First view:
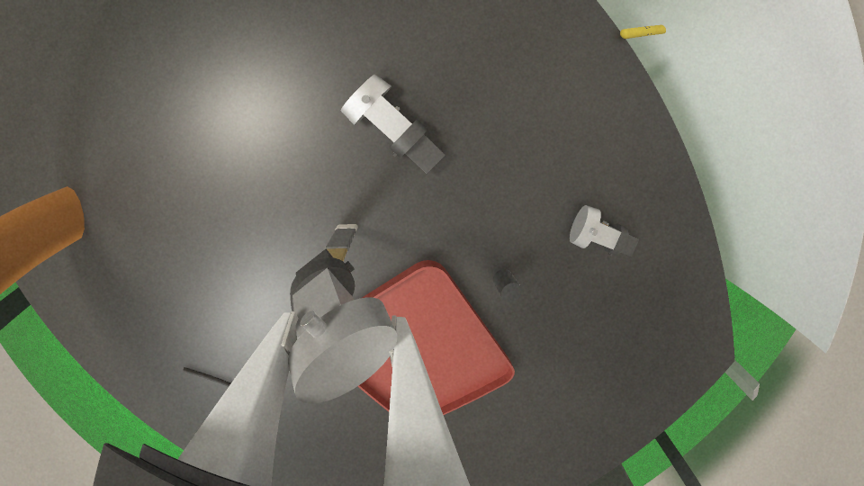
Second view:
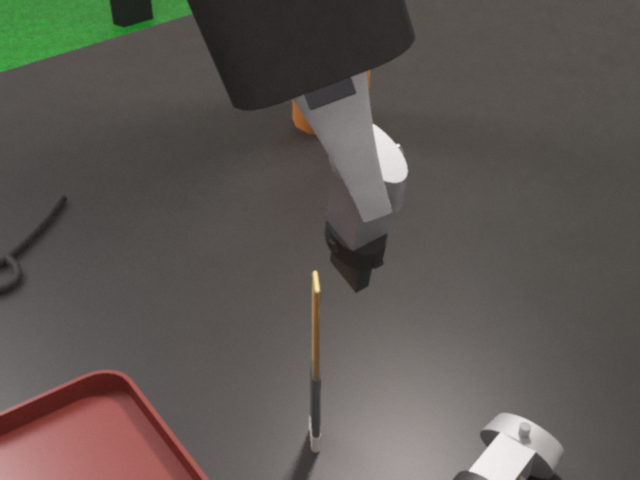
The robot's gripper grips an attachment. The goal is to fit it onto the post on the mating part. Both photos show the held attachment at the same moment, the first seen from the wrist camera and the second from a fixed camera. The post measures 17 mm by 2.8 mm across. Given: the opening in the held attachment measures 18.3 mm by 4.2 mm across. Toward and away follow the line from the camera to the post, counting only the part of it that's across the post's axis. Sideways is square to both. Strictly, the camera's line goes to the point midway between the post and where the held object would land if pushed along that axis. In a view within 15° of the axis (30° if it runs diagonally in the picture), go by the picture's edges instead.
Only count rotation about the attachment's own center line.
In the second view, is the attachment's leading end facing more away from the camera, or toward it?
away
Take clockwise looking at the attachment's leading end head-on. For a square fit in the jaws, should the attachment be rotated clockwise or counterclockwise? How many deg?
31 deg counterclockwise
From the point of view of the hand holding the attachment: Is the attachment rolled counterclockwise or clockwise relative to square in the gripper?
counterclockwise
